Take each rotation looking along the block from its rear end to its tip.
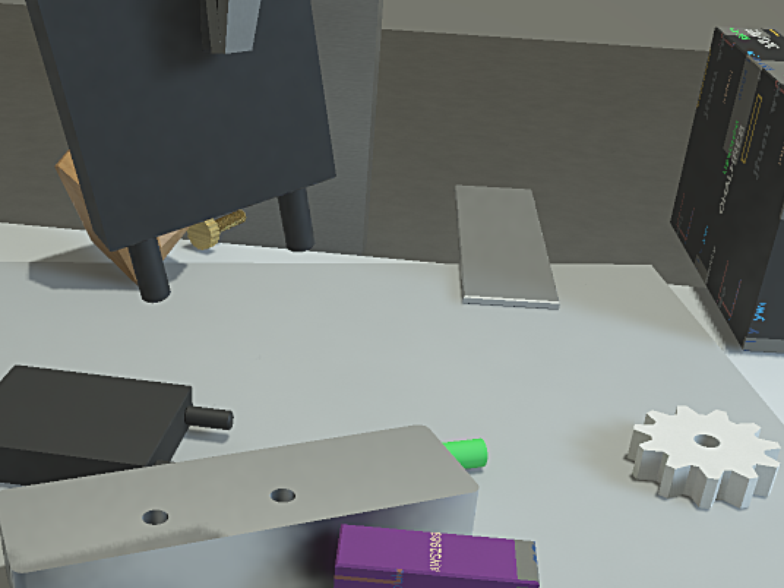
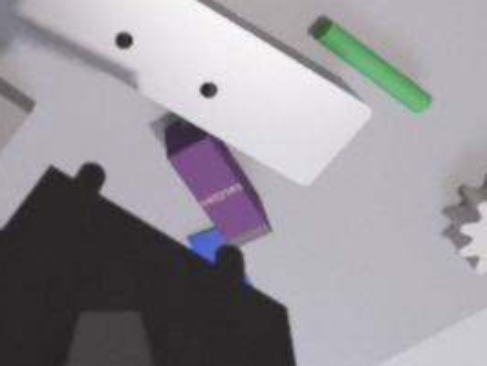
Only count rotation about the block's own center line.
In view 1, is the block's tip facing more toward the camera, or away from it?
Away
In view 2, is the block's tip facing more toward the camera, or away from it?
Away
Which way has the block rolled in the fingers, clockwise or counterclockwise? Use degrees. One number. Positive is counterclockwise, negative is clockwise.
-28
